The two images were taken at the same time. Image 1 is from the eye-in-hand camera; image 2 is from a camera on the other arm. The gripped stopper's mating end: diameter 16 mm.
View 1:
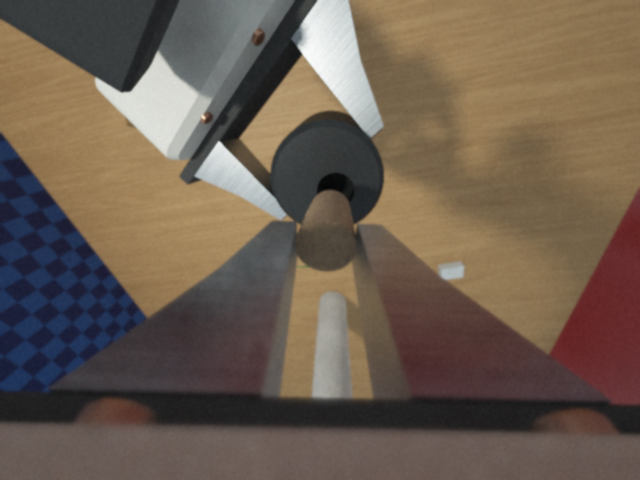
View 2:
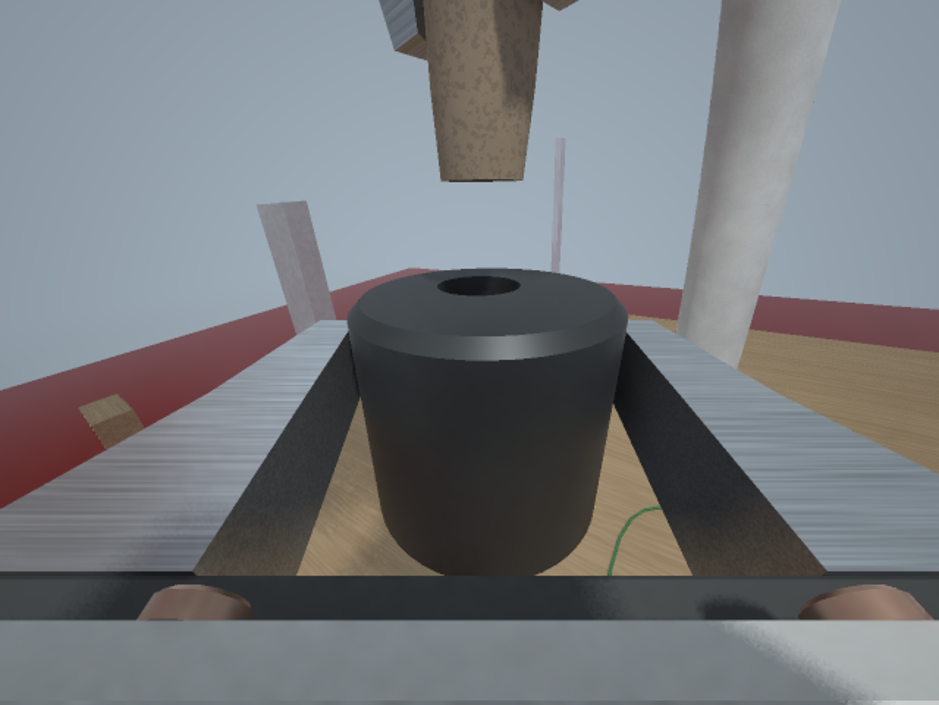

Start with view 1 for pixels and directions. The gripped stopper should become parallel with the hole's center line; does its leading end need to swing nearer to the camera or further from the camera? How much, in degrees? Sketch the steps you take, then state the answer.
Leading end at [330, 208]
20 mm back along its center line: [326, 238]
If it were straight, that would be at [327, 238]
The difference has a component of 0.0 px further from the camera
At about 2.91 px/mm, that's 0.0 / 2.91 = 0.0 mm
Its tail end leans asin(0.0 / 20) = 0° that way
So: 0 degrees
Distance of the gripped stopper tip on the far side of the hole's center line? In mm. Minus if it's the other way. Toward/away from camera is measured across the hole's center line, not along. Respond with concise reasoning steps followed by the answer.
View 1: leading end at [330, 208], hole at [335, 191]
View 2: leading end at [481, 180], hole at [478, 284]
Let g be the gap along the axis, d the offset away from view 1's camera, and s the offset to the right in view 1
s ≈ -1.5 mm
In view 1 it looks 6.0 mm out along the axis: 0.36 g + 0.93 d + 0.02 s = 6.0
In view 2 it looks 17.2 mm out along the axis: 0.97 g + 0.16 d + 0.16 s = 17.2
Solving: g = 18.1 mm, d = -0.5 mm
So: -0.5
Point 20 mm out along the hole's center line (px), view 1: [334, 212]
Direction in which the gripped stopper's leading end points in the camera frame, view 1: [0.10, -0.55, 0.83]
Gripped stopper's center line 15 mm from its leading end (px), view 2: [482, 68]
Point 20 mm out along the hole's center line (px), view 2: [477, 168]
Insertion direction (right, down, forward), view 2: [0.02, 0.91, 0.41]
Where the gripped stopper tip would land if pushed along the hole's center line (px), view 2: [482, 286]
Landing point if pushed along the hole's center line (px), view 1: [332, 190]
